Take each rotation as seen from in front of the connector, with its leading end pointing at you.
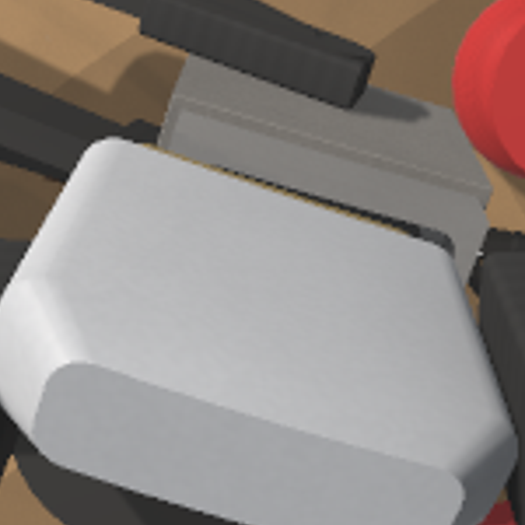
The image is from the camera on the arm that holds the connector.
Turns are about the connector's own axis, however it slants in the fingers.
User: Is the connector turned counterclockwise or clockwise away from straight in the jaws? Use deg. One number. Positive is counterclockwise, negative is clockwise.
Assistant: 19

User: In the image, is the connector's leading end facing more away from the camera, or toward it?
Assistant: Away
